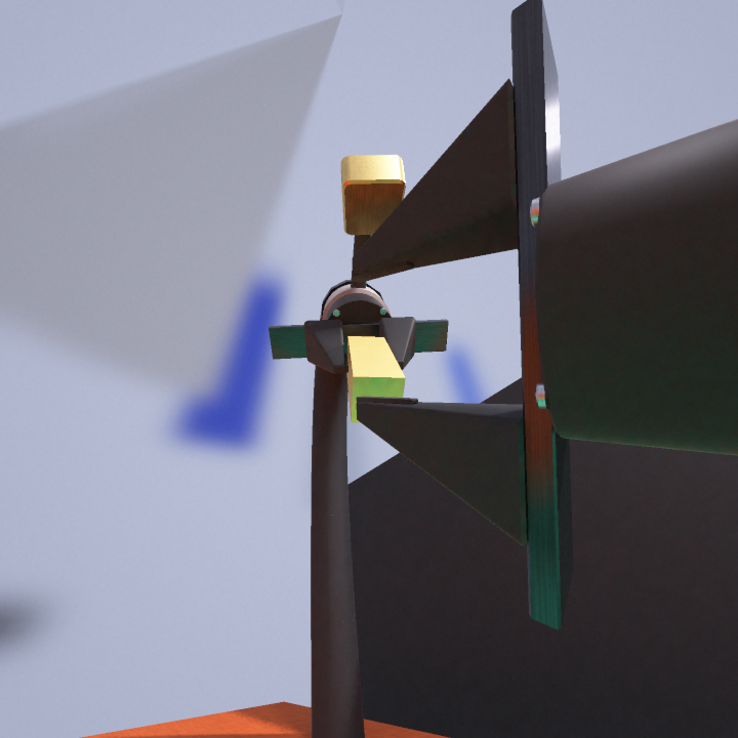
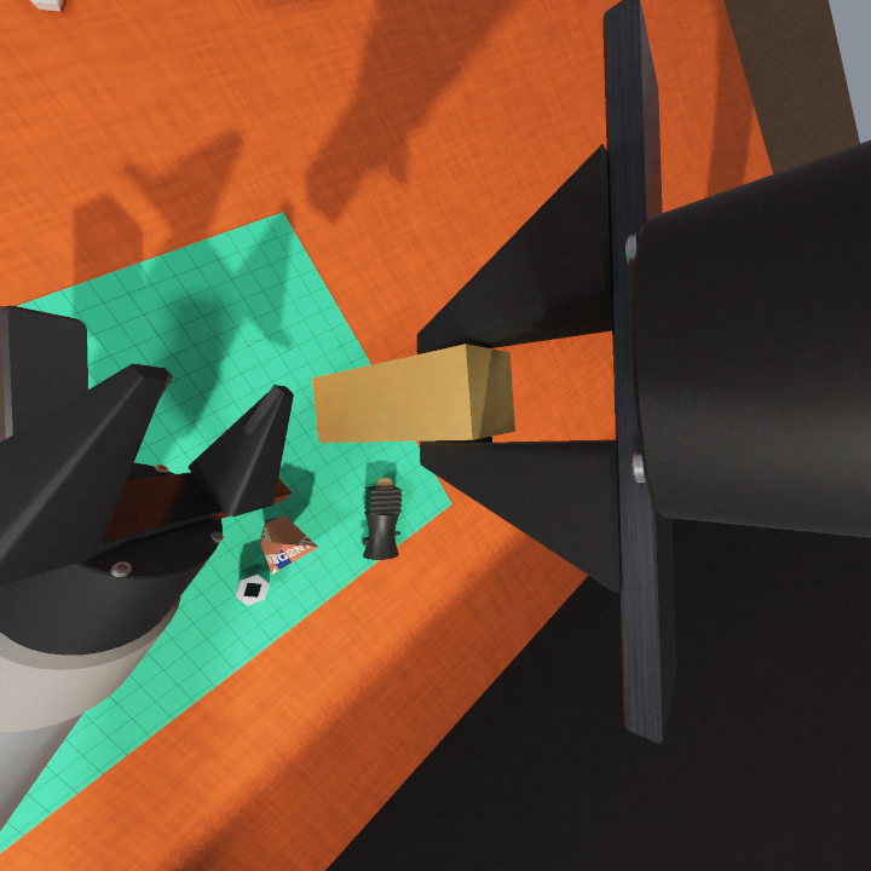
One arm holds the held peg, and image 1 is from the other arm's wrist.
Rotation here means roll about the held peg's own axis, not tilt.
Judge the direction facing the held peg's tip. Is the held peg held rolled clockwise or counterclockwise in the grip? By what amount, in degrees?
Clockwise, 5 degrees

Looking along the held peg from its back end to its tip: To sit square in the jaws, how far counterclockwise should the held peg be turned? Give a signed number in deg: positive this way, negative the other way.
-5

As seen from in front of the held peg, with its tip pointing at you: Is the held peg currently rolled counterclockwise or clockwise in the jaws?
Clockwise

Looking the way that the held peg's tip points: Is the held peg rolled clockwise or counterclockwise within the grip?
Counterclockwise

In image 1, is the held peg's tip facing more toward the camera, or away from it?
Toward
